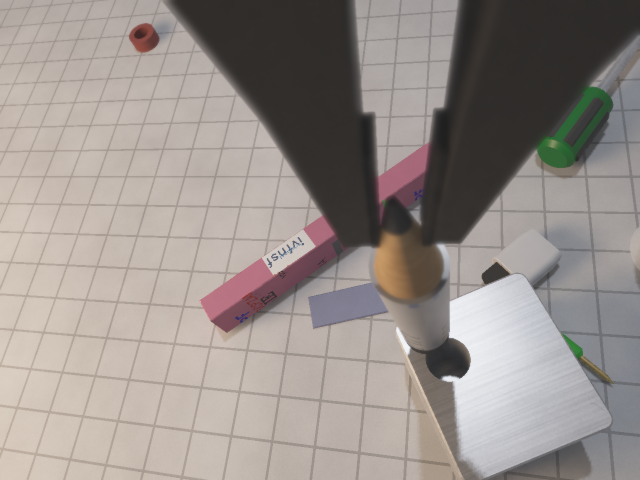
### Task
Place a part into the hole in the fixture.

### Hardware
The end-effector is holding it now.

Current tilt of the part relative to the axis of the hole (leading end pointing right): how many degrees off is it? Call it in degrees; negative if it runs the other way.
+1
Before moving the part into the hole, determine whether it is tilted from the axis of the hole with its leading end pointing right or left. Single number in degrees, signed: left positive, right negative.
-1
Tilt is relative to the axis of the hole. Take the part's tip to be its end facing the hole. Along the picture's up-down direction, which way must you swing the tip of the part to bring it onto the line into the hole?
Downward
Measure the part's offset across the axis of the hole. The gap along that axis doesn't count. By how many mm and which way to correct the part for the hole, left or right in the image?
8.1 mm right
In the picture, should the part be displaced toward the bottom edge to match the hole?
Yes
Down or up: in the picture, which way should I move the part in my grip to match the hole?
down
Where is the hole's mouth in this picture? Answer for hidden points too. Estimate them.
(447, 358)
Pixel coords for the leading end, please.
(426, 331)
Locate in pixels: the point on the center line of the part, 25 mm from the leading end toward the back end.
(423, 320)
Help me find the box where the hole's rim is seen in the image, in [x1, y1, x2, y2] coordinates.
[425, 337, 470, 381]
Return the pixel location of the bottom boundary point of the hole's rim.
(450, 381)
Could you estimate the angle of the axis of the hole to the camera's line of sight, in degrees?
12
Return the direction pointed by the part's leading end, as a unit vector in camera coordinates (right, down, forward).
[0.23, 0.32, 0.92]
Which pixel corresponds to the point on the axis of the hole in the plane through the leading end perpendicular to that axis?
(448, 346)
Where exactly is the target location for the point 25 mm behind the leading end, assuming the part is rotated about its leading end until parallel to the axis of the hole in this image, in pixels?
(424, 313)
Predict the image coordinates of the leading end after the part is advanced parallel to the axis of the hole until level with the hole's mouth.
(427, 344)
